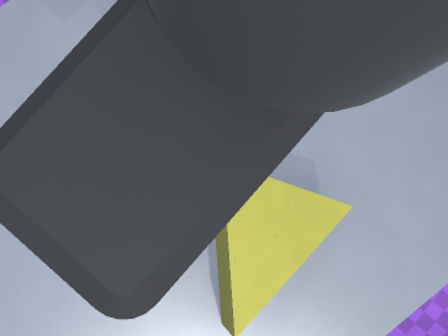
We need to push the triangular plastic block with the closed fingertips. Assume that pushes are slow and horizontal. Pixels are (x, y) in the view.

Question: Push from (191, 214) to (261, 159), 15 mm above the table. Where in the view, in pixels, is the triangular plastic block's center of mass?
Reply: (260, 234)

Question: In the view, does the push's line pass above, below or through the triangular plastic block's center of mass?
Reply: Above it

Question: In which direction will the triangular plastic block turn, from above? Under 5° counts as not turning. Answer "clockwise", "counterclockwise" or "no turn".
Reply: clockwise
